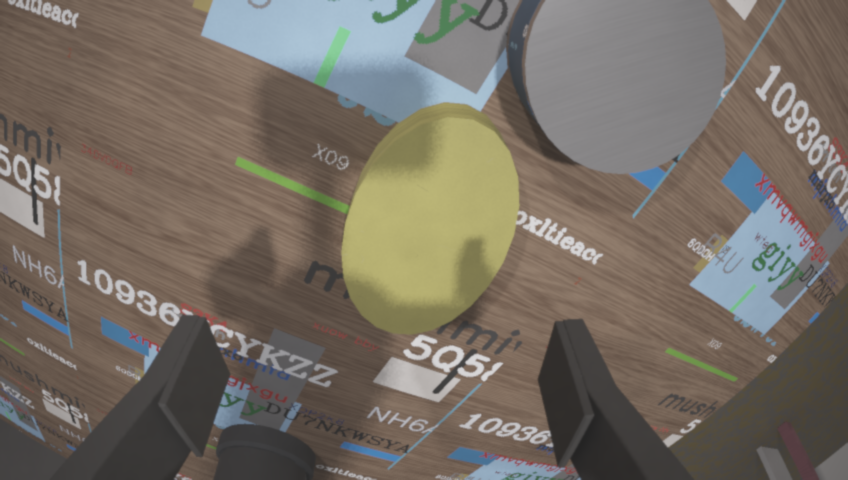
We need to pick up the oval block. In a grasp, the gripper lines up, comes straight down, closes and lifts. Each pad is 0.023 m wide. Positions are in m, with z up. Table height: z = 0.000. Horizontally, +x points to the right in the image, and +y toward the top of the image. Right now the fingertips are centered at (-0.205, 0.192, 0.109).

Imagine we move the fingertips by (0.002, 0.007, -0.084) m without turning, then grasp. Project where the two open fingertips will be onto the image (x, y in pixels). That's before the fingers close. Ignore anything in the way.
(292, 180) and (503, 180)

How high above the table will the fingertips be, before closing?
0.026 m

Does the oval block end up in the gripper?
No.
